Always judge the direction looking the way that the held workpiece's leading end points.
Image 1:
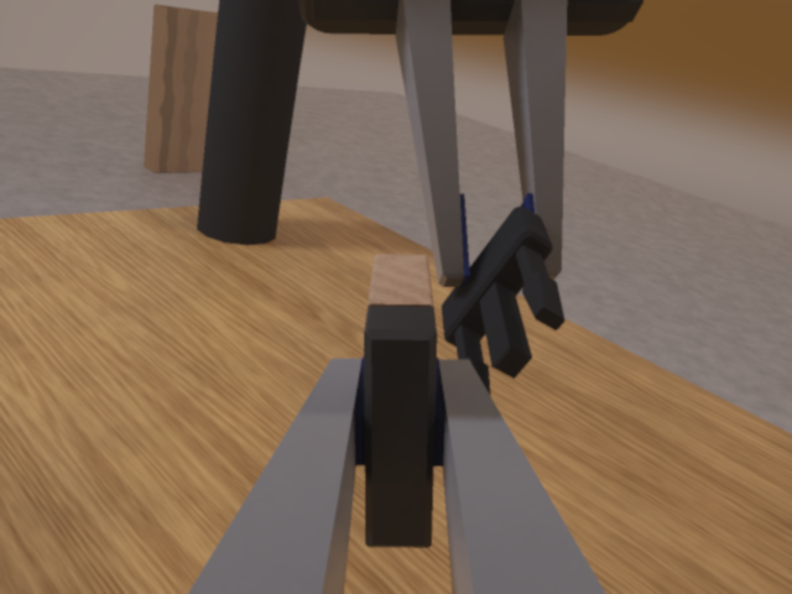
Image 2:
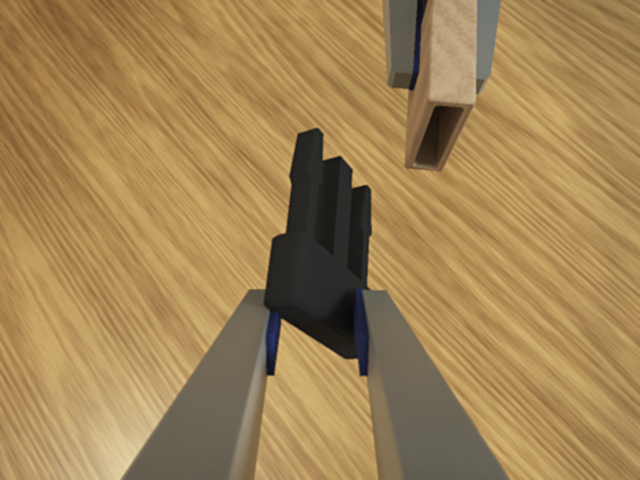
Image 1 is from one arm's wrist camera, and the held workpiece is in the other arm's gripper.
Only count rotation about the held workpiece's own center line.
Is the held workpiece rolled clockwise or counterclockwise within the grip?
counterclockwise
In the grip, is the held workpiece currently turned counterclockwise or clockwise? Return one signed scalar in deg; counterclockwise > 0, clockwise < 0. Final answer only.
30
